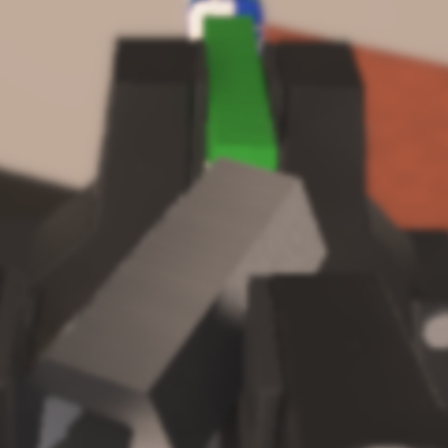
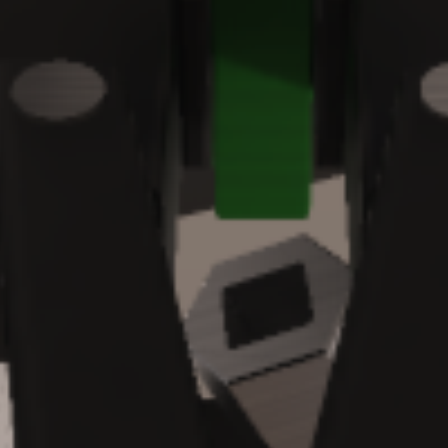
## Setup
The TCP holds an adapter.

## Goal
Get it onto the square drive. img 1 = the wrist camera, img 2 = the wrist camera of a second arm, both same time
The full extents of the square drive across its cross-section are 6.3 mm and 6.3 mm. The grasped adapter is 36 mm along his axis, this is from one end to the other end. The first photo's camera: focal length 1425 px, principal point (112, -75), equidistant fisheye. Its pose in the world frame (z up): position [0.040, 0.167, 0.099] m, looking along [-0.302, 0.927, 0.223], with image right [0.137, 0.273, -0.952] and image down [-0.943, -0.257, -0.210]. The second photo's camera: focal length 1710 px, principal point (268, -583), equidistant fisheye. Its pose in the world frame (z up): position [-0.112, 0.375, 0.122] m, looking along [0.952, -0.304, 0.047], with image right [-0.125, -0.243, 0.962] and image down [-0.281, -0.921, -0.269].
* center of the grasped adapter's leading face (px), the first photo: (248, 228)
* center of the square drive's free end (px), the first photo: (243, 174)
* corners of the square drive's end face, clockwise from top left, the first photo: (212, 145), (276, 146), (272, 202), (210, 201)
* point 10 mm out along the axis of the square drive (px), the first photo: (248, 223)
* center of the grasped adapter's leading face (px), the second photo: (266, 305)
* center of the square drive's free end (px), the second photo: (262, 187)
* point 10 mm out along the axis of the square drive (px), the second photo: (262, 287)
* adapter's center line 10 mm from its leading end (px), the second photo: (314, 382)
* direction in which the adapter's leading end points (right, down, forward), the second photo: [-0.37, -0.88, -0.29]
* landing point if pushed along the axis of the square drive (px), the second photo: (266, 173)
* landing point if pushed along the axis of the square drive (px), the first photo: (241, 161)
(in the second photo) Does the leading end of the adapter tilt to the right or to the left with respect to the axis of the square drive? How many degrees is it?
left, 22°
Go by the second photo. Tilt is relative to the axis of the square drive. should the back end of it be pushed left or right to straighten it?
left
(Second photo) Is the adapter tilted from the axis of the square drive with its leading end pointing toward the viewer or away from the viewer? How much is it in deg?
toward, 2°
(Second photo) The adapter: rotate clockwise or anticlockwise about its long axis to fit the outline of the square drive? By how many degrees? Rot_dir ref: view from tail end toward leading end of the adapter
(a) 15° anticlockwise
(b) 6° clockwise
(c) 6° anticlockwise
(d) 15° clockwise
c
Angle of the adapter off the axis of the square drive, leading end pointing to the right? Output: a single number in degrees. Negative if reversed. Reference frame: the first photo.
21
